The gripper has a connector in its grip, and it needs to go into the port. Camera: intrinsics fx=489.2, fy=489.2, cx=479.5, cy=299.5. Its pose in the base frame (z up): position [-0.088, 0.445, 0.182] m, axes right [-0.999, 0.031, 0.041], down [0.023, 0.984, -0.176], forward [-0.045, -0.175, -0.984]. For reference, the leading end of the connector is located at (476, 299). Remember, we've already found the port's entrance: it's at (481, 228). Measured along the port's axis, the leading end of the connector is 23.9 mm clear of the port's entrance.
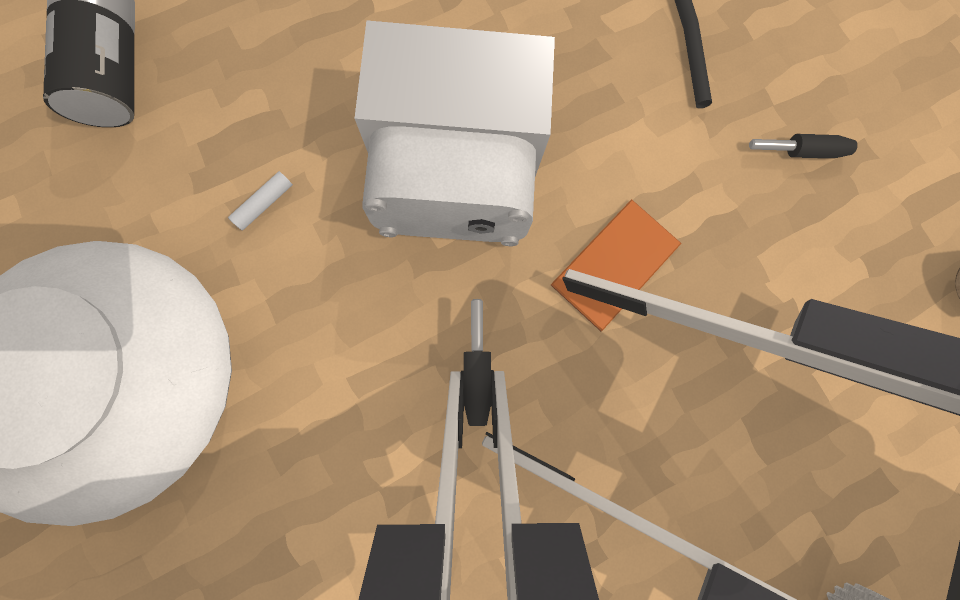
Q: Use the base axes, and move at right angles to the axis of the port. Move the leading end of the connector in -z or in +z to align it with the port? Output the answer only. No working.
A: +z

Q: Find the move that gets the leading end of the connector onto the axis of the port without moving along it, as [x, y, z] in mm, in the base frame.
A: [0.3, 0.0, 3.8]

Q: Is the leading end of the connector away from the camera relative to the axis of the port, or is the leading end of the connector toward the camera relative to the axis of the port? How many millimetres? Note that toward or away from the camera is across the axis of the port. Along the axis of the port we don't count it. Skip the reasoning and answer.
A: Away, 3.8 mm

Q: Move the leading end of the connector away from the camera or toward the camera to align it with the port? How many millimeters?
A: Toward, 3.8 mm

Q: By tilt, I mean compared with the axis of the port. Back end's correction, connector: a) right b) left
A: b

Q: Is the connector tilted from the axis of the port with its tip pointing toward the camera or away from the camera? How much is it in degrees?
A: Away, 1 degree

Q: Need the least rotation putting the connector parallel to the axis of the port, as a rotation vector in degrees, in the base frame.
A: [-1, 0, -4]

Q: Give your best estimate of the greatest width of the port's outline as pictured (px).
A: 12 px

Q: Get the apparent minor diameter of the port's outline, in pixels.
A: 4 px

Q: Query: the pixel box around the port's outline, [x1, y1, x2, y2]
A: [475, 226, 487, 230]

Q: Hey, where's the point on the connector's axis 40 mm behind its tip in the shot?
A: (477, 419)

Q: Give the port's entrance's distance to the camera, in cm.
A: 16.9 cm

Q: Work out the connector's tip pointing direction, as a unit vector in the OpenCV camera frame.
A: [-0.01, -0.98, 0.19]

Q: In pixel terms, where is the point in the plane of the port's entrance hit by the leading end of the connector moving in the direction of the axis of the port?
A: (481, 232)
